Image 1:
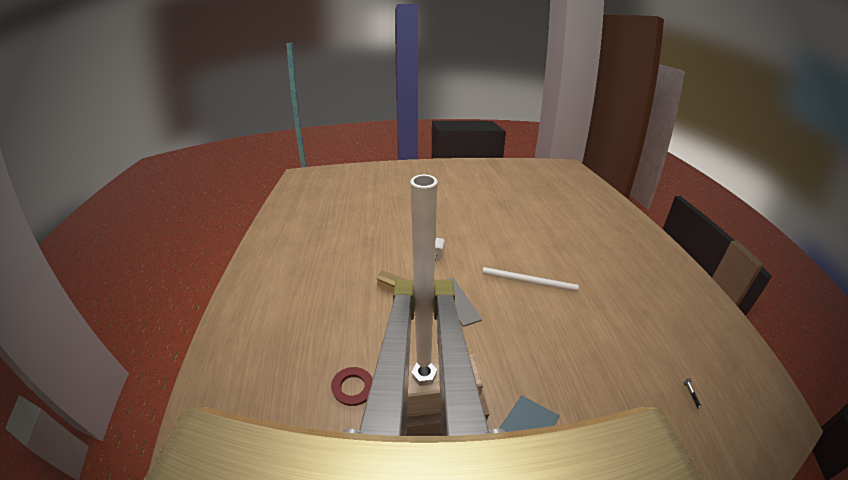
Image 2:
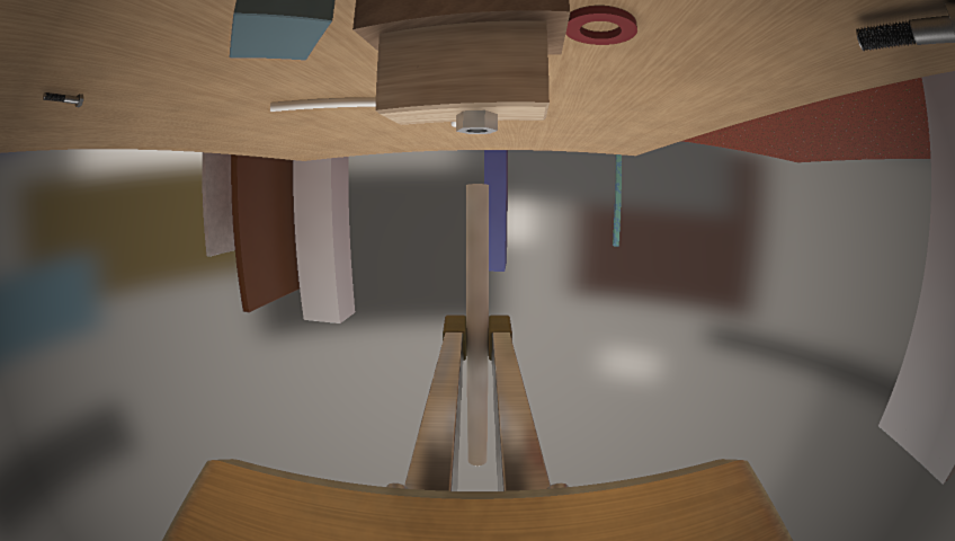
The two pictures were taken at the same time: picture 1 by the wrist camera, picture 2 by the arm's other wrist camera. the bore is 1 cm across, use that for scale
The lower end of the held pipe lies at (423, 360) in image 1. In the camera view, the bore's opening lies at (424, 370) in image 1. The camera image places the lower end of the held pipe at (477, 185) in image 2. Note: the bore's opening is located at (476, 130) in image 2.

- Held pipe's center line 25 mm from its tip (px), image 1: (423, 341)
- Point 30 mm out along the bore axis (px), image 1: (424, 347)
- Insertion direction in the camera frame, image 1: [0.00, 0.82, 0.57]
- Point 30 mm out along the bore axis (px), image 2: (476, 196)
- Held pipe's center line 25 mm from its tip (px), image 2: (477, 243)
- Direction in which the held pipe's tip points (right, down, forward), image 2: [0.00, -0.99, -0.10]
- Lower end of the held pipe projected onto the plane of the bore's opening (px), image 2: (477, 127)
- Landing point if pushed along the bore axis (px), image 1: (423, 379)
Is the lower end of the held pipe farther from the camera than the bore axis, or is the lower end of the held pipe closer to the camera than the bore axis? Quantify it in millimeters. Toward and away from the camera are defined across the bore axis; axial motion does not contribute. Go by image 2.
7 mm closer
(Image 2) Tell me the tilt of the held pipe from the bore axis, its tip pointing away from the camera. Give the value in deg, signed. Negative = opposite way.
6
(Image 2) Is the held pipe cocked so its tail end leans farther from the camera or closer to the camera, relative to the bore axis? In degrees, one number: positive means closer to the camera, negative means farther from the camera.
6
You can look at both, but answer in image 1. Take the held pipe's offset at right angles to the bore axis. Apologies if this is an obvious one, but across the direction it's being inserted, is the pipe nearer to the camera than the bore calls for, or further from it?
nearer
